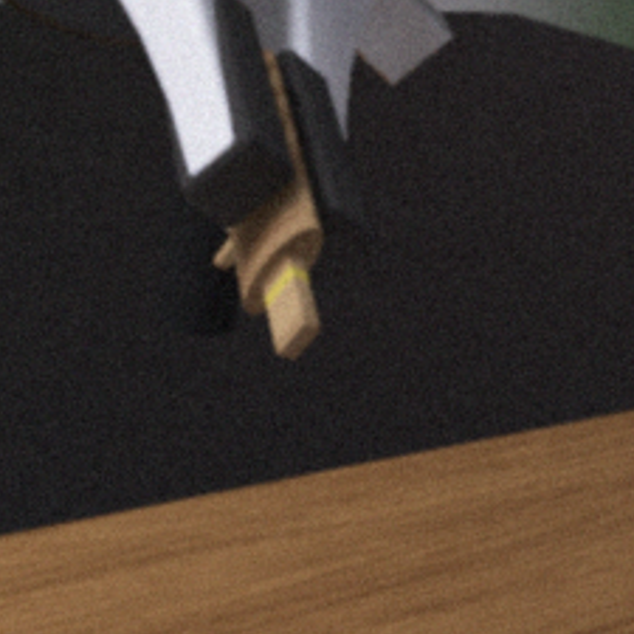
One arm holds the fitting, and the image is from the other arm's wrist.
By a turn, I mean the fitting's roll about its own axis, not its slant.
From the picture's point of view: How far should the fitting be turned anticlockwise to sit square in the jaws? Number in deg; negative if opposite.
-16.6

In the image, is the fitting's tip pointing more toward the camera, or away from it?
Toward
